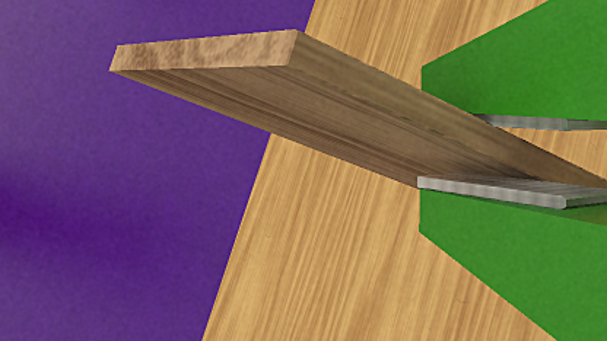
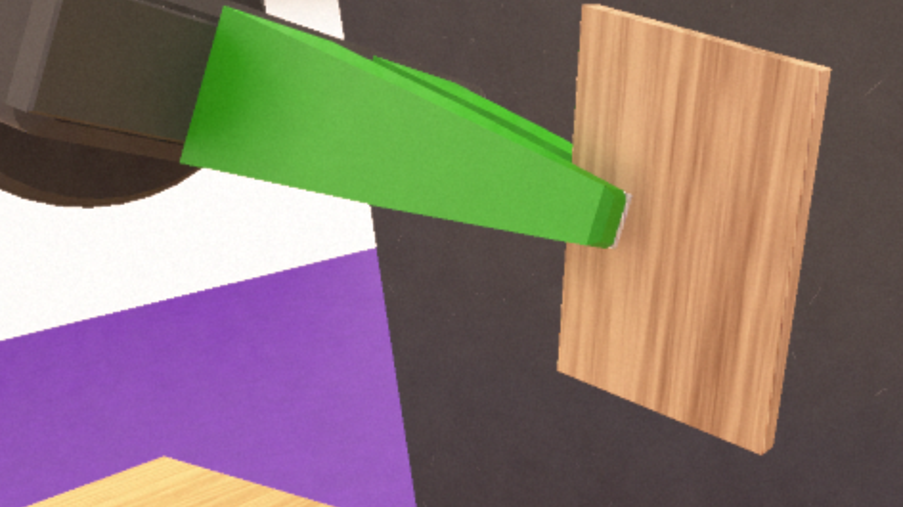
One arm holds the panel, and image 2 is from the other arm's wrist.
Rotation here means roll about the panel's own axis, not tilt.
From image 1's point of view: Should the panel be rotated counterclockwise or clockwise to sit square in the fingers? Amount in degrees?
19° counterclockwise
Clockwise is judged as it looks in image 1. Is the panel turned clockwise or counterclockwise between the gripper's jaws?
clockwise
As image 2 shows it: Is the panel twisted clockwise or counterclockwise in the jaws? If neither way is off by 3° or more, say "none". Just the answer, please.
counterclockwise
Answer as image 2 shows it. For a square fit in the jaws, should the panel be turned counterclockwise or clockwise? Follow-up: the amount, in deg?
19° clockwise
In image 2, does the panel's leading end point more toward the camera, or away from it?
toward
